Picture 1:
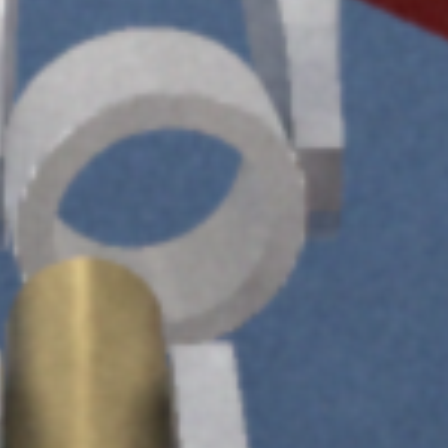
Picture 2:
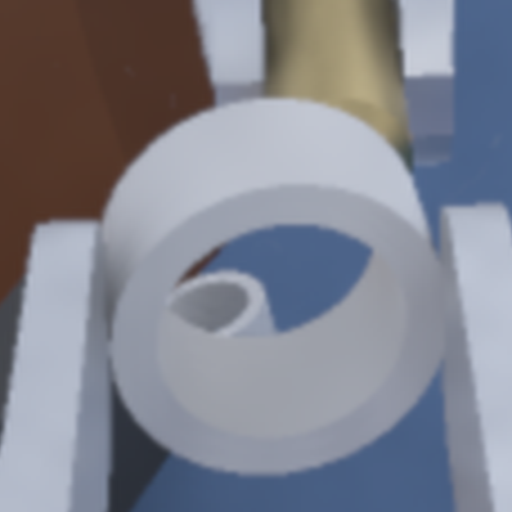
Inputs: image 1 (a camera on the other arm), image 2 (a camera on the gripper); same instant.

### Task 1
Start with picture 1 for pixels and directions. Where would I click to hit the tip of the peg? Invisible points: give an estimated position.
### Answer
(85, 311)
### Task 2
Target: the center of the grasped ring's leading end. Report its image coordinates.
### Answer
(162, 226)
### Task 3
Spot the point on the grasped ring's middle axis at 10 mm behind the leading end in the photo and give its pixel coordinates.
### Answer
(144, 168)
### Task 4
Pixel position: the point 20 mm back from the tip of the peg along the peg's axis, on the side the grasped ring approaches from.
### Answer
(82, 184)
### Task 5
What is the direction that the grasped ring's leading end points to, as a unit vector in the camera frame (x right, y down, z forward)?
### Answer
[0.16, 0.30, -0.94]
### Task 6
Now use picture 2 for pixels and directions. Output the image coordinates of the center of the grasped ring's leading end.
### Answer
(260, 237)
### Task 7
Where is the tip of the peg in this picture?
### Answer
(340, 176)
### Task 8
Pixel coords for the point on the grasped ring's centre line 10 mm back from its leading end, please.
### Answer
(278, 315)
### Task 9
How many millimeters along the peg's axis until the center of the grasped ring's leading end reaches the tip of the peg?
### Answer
10.2 mm
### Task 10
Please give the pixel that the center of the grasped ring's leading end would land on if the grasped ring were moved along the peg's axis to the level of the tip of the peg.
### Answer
(259, 165)
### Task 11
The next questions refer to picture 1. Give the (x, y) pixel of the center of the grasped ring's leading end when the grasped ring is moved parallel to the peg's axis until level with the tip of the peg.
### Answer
(168, 294)
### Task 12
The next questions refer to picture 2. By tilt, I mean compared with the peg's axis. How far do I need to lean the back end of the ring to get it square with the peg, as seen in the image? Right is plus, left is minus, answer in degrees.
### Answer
-7.0°
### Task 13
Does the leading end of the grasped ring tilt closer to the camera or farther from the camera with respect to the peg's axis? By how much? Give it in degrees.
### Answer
closer, 0.3°
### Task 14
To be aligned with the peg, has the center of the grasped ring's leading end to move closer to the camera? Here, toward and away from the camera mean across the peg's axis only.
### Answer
no
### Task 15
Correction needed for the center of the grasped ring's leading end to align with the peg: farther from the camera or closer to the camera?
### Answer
farther
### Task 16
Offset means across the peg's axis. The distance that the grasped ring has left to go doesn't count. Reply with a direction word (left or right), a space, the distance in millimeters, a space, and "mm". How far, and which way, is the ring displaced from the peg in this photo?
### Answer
left 6.8 mm
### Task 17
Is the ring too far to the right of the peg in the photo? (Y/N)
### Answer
N
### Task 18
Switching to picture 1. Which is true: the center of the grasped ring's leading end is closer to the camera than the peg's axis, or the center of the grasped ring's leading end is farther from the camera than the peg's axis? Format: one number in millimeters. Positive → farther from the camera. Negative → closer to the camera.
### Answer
-1.2
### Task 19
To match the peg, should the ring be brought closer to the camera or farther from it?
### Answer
Farther
